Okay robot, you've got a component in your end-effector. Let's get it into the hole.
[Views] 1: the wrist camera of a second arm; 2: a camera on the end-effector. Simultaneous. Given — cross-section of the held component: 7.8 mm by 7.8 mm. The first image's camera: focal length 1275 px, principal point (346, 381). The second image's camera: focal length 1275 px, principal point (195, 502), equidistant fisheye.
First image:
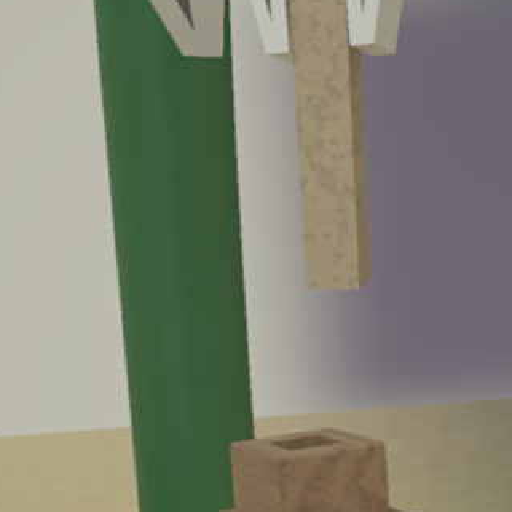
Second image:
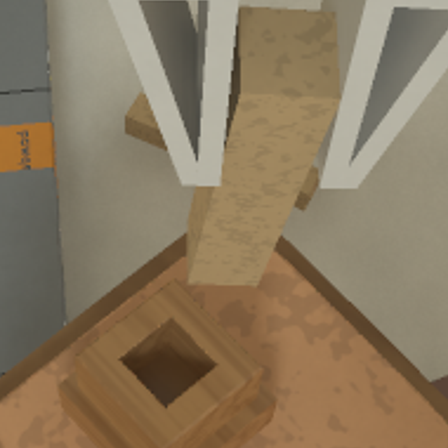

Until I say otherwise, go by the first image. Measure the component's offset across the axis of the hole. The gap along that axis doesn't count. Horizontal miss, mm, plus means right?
7 mm

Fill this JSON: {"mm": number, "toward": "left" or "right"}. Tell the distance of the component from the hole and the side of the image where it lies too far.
{"mm": 7, "toward": "right"}

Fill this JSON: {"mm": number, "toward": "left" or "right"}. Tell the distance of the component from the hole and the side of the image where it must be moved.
{"mm": 7, "toward": "left"}

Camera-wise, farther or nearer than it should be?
Farther

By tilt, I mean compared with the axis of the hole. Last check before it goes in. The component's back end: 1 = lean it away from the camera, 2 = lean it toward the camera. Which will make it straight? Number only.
1
